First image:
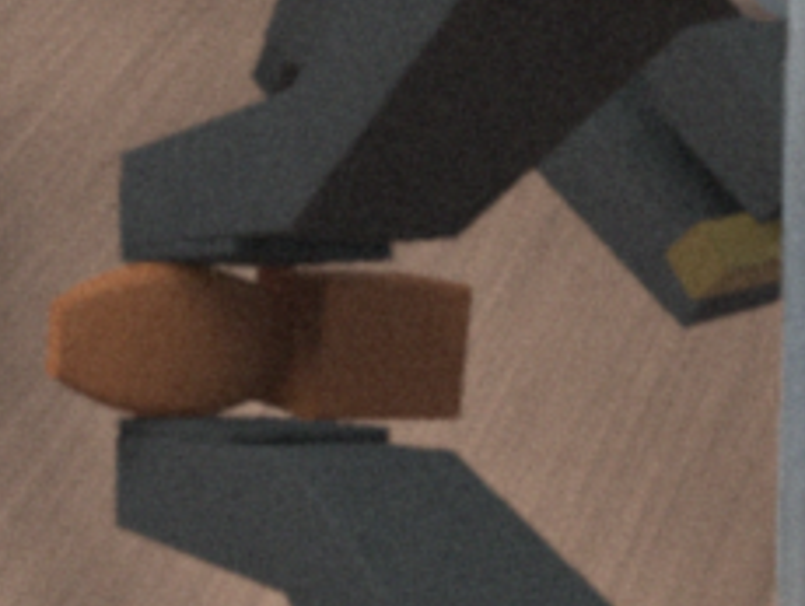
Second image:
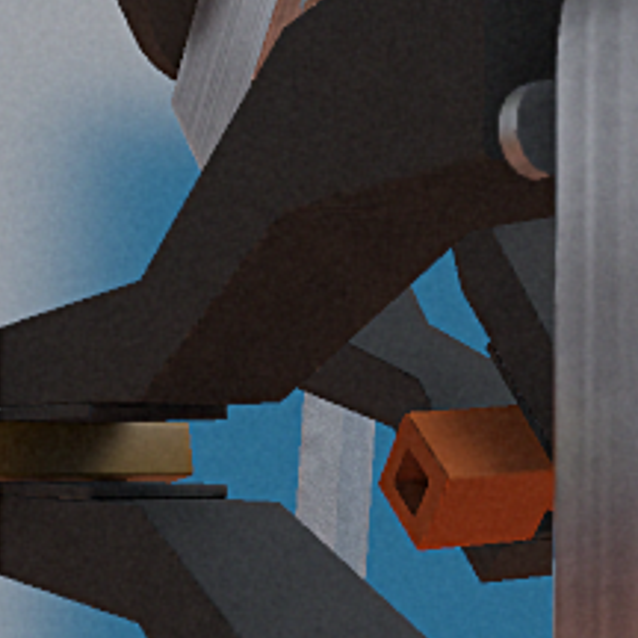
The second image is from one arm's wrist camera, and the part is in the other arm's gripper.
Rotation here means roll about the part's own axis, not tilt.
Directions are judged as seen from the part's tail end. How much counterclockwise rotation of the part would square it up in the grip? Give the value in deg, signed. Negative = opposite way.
+7.4
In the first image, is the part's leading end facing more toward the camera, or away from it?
Away
